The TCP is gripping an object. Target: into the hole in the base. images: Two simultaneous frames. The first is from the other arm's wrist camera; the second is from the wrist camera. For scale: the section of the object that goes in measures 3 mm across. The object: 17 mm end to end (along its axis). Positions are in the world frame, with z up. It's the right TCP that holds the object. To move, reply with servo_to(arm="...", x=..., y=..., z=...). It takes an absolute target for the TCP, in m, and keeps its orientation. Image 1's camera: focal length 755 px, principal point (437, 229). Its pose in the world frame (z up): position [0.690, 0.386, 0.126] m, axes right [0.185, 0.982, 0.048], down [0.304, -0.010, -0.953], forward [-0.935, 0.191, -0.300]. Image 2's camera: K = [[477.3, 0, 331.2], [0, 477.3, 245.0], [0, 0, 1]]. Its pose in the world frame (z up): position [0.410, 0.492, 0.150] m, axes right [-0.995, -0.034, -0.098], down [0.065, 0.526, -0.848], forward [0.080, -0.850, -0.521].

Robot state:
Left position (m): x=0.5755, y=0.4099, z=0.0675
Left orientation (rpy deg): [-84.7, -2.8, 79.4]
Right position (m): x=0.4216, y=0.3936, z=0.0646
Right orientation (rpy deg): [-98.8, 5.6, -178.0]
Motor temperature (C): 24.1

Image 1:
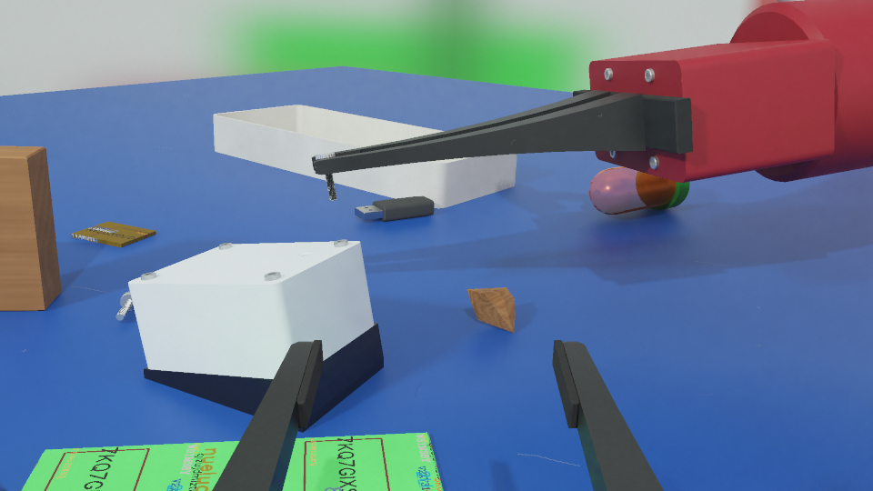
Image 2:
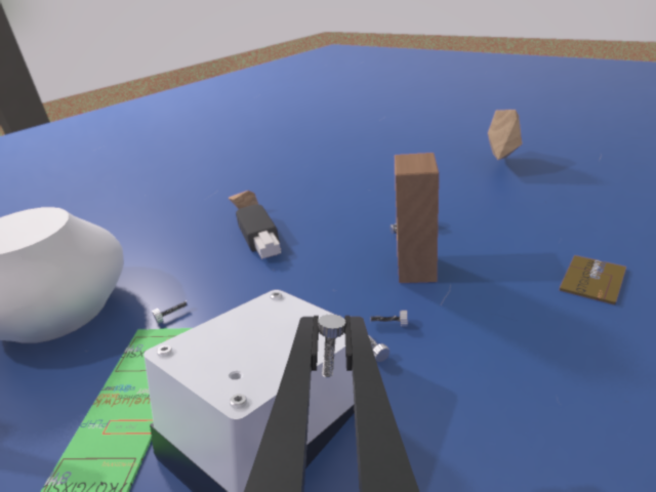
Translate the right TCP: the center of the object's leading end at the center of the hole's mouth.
servo_to(arm="right", x=0.4514, y=0.3828, z=0.0546)
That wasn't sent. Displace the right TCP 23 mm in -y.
servo_to(arm="right", x=0.4216, y=0.3706, z=0.0646)
